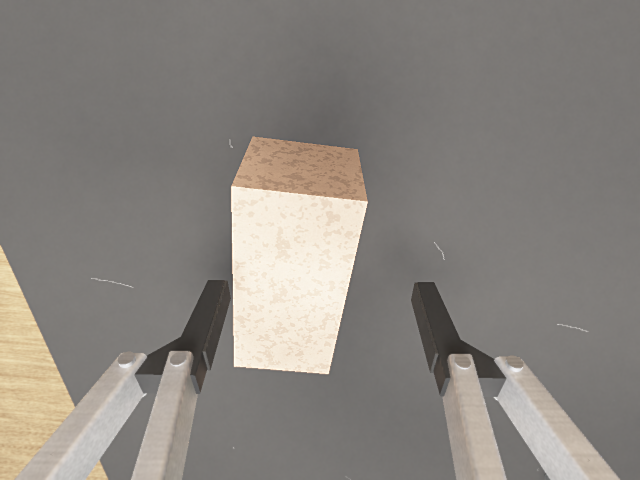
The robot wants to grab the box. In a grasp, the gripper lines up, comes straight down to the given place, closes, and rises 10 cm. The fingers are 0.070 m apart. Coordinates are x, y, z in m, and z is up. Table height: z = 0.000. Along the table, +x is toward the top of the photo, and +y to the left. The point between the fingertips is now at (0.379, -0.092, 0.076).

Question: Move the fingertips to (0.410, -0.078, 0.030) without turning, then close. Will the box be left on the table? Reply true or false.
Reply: true
